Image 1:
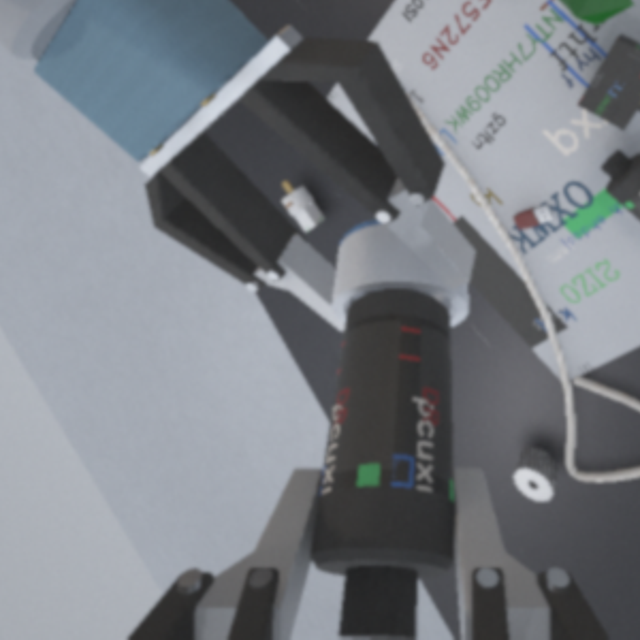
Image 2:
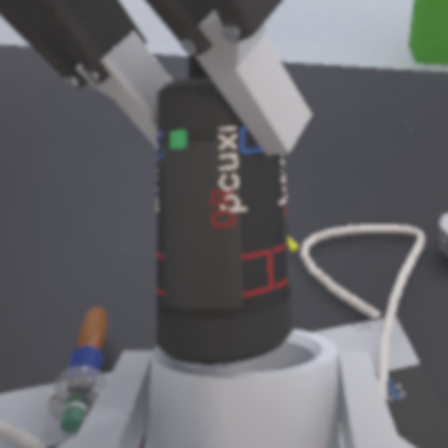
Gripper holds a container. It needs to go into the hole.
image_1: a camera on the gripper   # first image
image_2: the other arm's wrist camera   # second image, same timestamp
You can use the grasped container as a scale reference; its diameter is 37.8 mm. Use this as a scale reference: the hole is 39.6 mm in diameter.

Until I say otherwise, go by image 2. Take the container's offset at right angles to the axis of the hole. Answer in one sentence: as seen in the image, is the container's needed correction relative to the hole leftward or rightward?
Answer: Its needed correction is rightward.

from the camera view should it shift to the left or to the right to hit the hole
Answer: to the right

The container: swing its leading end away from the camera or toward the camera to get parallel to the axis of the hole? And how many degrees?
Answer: 5.0 deg toward

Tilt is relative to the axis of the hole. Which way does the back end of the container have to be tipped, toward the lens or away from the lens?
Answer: Away from the lens

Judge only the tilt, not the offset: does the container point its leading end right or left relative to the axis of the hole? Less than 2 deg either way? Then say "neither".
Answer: right

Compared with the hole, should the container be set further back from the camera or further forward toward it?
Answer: Further back

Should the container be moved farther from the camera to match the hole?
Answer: Yes
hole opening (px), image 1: (400, 311)
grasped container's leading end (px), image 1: (399, 312)
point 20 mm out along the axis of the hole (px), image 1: (398, 367)
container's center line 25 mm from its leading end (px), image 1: (394, 384)
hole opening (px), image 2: (245, 348)
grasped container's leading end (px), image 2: (226, 339)
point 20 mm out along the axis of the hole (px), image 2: (247, 269)
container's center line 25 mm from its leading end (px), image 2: (223, 241)
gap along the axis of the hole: 3.4 mm
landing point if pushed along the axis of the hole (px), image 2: (225, 353)
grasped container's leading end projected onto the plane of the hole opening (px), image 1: (399, 302)
